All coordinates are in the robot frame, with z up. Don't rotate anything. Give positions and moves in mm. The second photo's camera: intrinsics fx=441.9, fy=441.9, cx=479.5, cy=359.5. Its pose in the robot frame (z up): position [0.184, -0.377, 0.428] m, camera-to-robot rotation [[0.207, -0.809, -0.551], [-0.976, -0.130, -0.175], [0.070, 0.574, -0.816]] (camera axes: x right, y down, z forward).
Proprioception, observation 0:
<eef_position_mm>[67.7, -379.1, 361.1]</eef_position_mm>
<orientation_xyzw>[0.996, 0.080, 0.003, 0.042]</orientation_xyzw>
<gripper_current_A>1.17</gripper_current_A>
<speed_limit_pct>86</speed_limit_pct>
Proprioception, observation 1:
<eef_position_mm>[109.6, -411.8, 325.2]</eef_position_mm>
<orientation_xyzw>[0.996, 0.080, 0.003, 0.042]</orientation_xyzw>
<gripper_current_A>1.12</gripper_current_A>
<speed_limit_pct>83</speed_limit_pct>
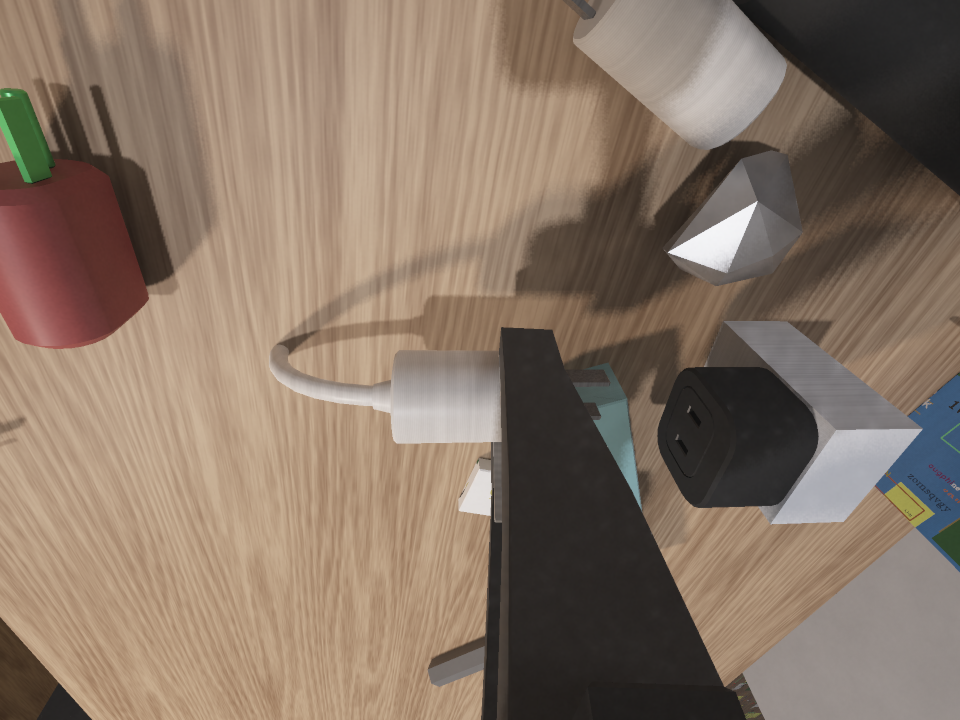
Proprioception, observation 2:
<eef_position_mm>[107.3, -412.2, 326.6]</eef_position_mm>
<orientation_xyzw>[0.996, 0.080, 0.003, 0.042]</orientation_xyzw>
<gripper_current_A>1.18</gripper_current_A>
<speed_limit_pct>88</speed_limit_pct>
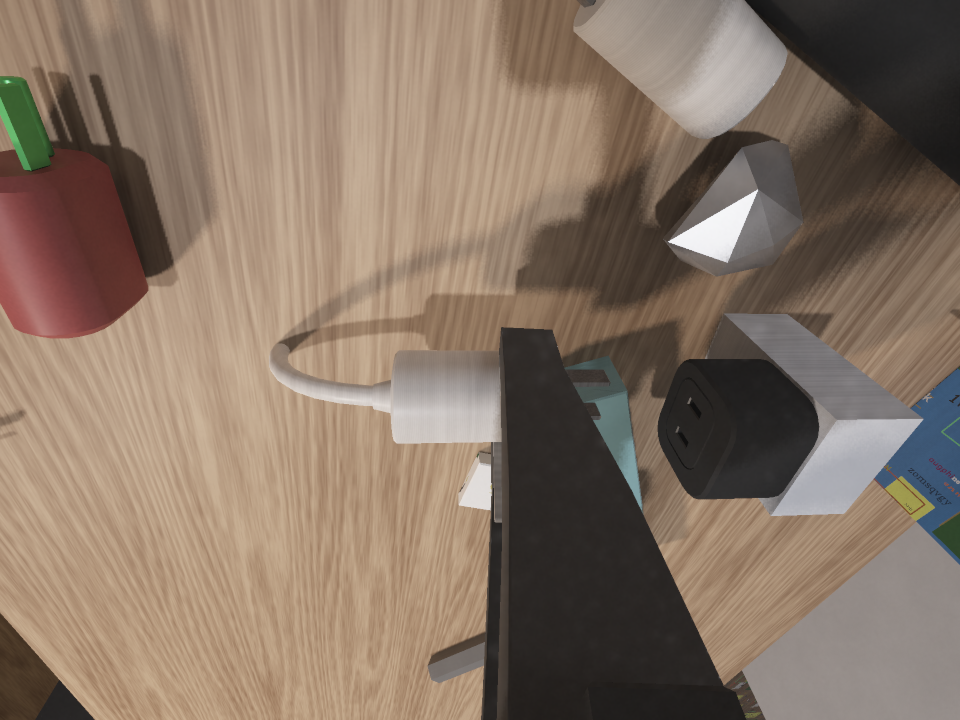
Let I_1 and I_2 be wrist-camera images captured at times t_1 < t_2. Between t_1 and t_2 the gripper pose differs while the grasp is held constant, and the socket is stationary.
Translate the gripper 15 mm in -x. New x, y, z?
[92.3, -412.2, 326.6]
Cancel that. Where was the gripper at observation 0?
[67.7, -379.1, 361.1]
